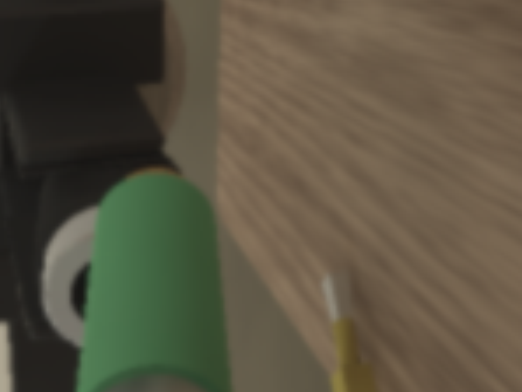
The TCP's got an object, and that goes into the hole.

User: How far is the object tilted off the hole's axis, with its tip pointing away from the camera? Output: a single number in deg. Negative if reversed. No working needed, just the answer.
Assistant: 0

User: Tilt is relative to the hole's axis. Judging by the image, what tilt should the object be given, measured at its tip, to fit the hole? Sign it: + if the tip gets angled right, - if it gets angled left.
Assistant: -3°

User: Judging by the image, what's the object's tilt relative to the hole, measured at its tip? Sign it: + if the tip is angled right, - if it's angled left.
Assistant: 3°

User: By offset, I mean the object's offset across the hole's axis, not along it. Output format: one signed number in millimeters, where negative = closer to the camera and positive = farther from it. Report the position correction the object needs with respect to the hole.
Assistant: 12.6

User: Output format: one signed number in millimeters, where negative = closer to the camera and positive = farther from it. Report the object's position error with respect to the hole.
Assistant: -12.6
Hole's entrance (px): (117, 293)
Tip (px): (156, 203)
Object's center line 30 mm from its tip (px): (155, 359)
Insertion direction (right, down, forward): [-0.11, -0.37, 0.92]
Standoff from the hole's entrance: 0.9 mm
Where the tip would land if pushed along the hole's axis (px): (155, 200)
